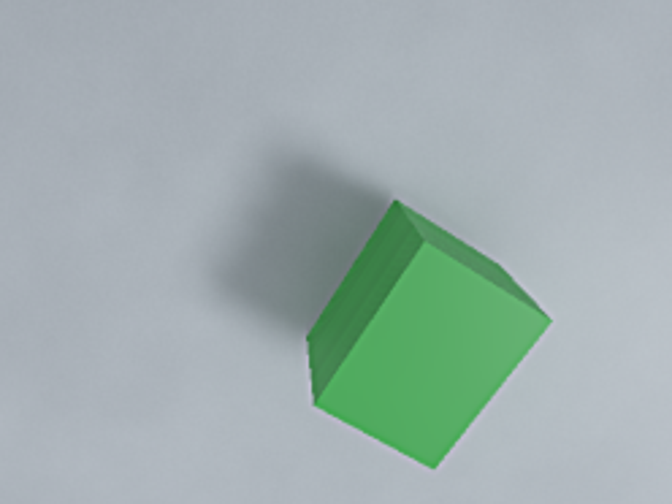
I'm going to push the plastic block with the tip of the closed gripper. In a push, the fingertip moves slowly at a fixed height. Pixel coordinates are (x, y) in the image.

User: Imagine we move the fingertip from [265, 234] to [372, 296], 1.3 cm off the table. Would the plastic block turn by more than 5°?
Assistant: No.
